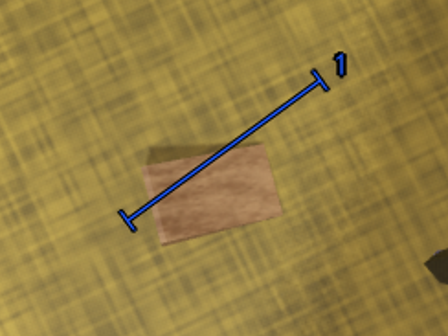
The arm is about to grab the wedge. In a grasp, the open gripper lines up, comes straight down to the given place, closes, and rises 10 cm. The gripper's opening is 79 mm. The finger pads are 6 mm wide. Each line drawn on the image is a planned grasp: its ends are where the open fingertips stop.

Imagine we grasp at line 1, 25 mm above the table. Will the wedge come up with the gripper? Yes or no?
No
